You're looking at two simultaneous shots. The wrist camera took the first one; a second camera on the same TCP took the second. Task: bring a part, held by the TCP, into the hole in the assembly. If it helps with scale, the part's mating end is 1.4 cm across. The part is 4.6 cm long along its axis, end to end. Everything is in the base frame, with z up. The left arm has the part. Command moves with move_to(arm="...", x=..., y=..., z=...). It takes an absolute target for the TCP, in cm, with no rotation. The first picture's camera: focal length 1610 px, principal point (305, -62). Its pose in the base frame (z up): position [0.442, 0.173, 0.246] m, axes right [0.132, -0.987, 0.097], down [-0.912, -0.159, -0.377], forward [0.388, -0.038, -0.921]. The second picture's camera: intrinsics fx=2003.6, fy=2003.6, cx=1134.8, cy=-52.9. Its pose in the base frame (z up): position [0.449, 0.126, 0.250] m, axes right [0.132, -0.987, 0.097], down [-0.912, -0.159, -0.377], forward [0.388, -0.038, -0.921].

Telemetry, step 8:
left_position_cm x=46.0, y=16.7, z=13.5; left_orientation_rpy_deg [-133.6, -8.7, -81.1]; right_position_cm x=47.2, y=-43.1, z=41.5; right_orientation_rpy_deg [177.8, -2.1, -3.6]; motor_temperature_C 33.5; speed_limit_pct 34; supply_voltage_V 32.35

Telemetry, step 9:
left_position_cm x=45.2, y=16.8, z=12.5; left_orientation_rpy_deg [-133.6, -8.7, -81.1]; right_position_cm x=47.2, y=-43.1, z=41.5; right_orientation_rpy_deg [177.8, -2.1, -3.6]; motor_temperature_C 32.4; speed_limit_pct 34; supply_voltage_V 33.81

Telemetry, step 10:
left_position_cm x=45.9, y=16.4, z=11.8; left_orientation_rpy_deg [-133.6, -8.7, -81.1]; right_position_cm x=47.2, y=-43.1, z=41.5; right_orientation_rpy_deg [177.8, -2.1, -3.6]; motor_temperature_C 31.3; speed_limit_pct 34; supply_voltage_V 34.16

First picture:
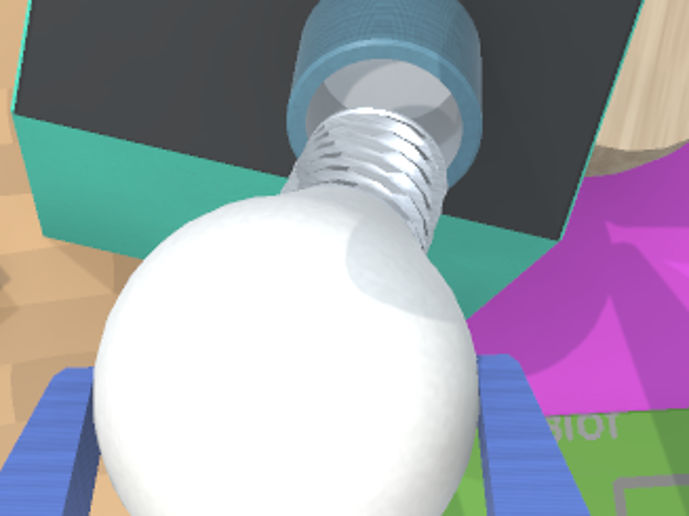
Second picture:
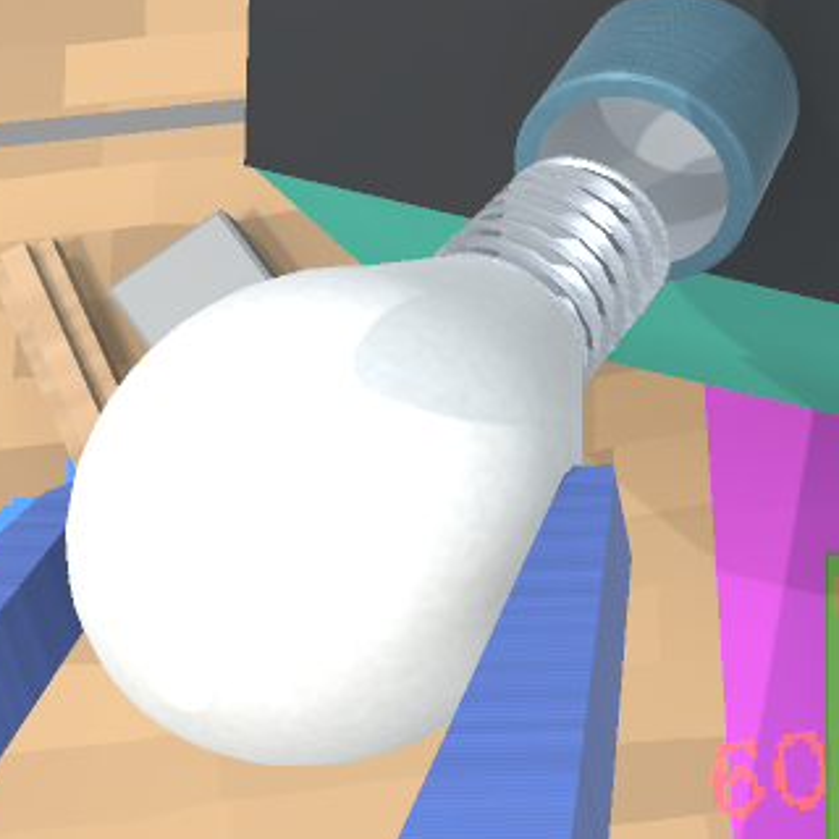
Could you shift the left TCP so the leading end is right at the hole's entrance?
move_to(arm="left", x=46.5, y=16.3, z=11.2)

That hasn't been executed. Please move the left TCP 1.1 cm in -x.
move_to(arm="left", x=44.8, y=16.4, z=11.8)
